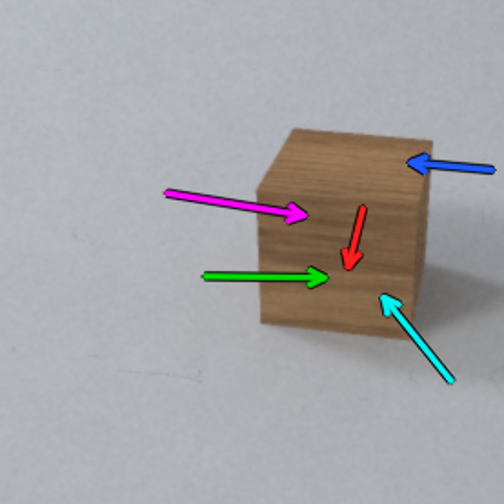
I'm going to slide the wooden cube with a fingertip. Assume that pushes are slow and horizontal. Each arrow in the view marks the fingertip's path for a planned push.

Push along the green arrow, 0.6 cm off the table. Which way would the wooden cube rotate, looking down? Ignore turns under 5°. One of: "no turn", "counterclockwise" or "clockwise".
no turn
